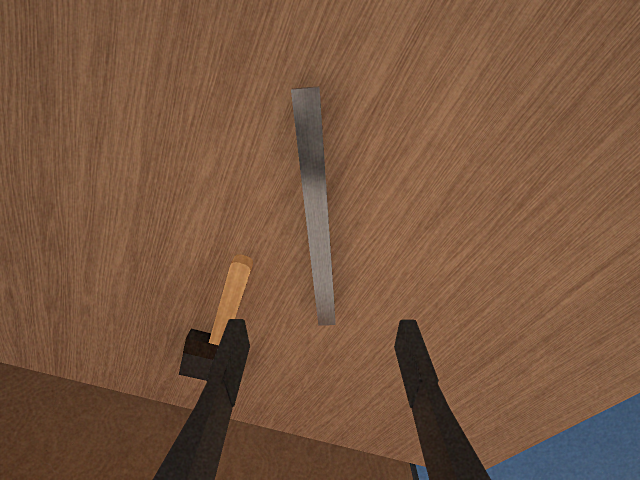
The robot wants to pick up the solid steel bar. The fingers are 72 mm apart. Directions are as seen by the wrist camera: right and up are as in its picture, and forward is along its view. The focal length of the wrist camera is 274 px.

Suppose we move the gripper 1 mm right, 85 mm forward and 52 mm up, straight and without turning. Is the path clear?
Yes.
